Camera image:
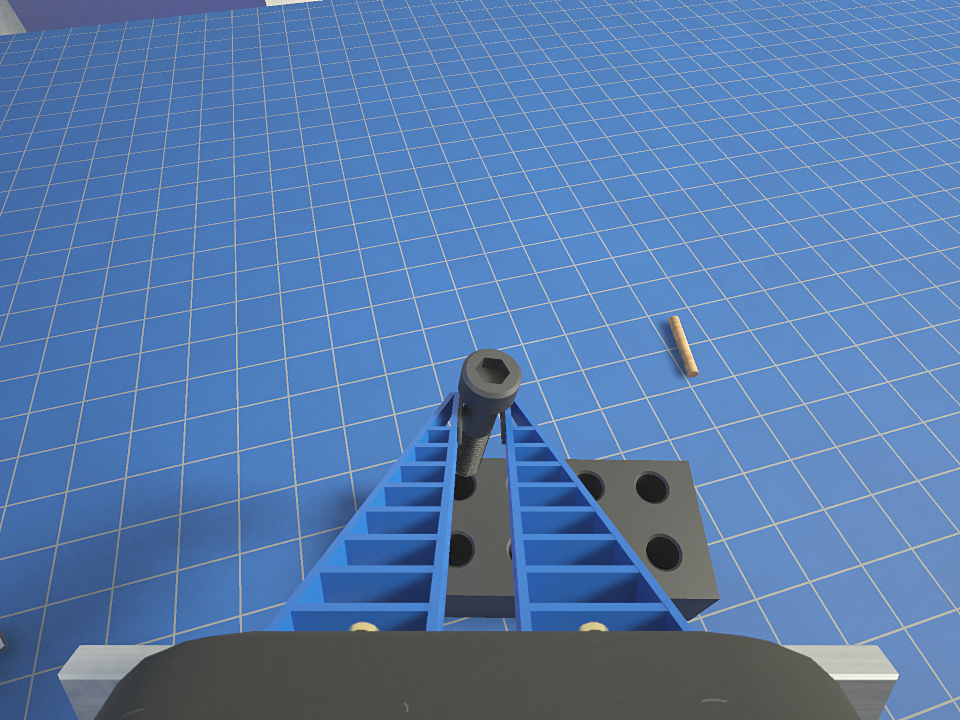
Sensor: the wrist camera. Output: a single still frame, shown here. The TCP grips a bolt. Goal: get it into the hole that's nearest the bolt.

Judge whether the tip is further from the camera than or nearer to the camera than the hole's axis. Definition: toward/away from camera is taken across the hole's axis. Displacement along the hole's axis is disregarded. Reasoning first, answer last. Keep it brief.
Tip at (464, 463), hole at (459, 484)
Gap along the axis ≈ 28.4 mm
Pushed straight in, it lands at (466, 492)
Its miss has a component of 8.3 px nearer to the camera
Scale that way ≈ 2.16 px/mm
Offset = 8.3 / 2.16 = 3.8 mm
So: Nearer
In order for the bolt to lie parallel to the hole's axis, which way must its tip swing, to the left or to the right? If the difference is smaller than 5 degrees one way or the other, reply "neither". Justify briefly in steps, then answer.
Tip at (464, 463)
50 mm back along its center line: (485, 393)
If it were straight, that would be at (460, 393)
The difference has a component of 25.5 px to the right
At about 3.13 px/mm, that's 25.5 / 3.13 = 8.1 mm
Its rear end leans asin(8.1 / 50) = 9° that way, so its tip points to the left
So: Right
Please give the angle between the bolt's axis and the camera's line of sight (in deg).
27 degrees
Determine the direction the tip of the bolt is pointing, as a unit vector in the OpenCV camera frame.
[-0.16, 0.59, 0.79]
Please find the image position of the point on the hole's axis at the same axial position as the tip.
(456, 454)
